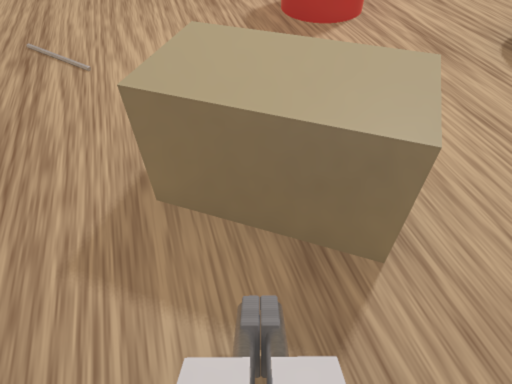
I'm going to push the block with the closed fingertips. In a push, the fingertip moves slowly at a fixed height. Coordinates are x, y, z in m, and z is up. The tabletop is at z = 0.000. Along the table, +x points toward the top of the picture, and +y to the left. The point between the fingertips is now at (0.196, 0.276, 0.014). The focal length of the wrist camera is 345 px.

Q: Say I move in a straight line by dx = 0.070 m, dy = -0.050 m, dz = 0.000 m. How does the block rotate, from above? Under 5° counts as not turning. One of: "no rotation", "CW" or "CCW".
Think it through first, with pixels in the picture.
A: The push goes from (260, 319) to (360, 178).
In the picture, it goes mostly up.
The center of mass is at (282, 135). Projected to the push's height, it's at (281, 166).
The push's line passes right of the center of mass.
Pushing up, right of the center of mass, turns it counterclockwise.
Answer: CCW
